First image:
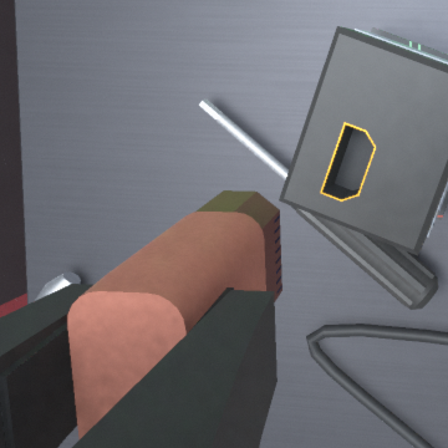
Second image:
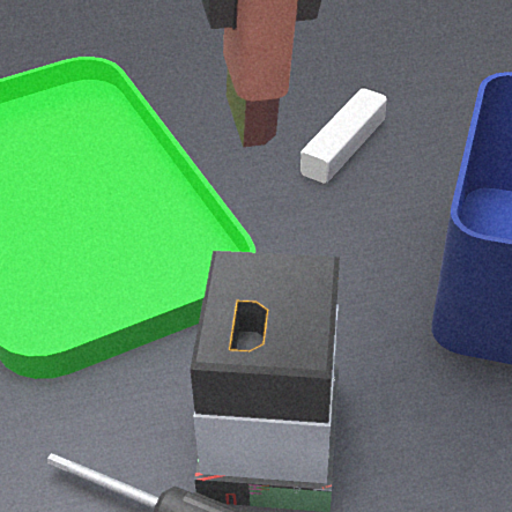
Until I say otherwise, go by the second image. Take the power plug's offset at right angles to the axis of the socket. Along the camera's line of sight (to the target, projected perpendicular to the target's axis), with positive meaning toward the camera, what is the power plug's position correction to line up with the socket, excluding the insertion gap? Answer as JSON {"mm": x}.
{"mm": -2}
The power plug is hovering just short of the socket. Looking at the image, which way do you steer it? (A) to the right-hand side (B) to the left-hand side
B
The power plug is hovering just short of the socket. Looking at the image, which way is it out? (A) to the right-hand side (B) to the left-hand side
A
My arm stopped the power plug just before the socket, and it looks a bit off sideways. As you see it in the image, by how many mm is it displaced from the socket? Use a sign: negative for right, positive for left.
-3 mm
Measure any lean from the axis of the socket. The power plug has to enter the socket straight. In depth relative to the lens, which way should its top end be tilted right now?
Away from the lens
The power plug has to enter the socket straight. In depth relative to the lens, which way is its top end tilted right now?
Toward the lens
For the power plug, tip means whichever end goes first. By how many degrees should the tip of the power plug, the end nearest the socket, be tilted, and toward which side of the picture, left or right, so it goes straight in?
4° to the right
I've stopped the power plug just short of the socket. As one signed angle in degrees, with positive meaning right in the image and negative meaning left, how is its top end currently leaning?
4°
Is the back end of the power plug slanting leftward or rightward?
It slants rightward.
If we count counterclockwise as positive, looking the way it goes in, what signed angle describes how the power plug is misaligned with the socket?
19°
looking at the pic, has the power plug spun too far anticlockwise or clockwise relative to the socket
anticlockwise
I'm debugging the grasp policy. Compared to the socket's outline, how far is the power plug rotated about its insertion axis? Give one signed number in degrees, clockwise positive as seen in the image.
-19°
